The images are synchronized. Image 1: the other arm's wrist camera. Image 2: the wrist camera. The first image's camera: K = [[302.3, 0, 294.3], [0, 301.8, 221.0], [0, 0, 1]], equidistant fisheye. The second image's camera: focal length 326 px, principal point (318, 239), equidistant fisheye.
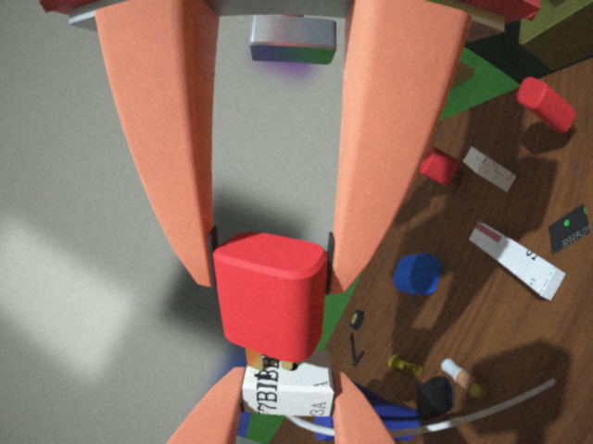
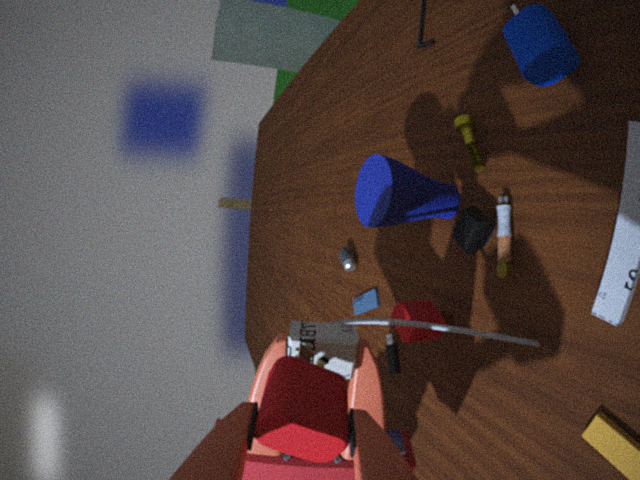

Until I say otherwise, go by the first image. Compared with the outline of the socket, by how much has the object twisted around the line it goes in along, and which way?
Clockwise, 22.3°.

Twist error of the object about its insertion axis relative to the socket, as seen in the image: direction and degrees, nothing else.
clockwise 22.3°

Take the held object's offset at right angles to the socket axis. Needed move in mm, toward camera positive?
1.5 mm

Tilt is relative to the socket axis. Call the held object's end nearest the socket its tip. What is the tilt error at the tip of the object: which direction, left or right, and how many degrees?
Right, 2.1°

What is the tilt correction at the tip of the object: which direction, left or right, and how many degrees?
Left, 2.1°

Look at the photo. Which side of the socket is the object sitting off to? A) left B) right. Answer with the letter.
A

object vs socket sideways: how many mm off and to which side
1.2 mm, left

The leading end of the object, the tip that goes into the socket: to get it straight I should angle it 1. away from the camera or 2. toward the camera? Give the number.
2

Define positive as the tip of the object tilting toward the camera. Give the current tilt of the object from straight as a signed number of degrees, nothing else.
-4.2
